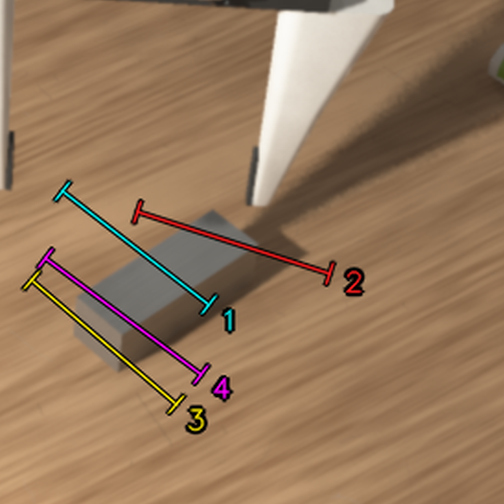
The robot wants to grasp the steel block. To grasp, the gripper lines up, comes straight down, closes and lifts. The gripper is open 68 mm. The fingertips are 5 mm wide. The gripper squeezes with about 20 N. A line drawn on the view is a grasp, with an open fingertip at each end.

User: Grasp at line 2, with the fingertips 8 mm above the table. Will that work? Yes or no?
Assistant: No
